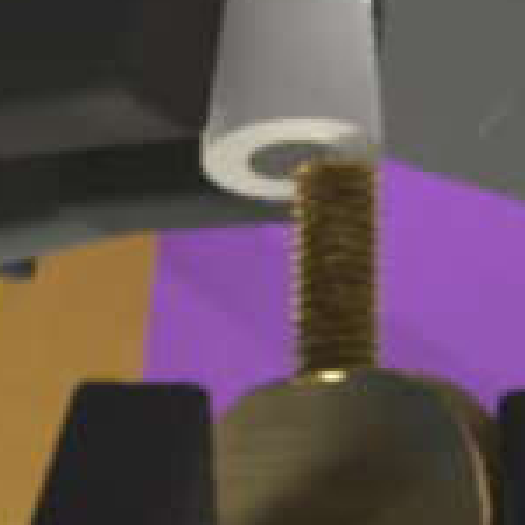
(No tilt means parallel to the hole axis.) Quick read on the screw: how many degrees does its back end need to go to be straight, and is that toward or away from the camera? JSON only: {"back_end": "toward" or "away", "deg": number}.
{"back_end": "toward", "deg": 8}

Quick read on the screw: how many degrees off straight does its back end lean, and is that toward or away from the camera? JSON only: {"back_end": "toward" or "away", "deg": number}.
{"back_end": "away", "deg": 8}

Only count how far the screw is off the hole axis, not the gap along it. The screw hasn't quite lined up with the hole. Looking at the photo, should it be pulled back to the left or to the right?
It should be pulled back to the left.

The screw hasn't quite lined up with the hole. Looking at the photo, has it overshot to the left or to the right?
It has overshot to the right.

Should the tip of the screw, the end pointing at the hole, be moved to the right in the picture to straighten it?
No
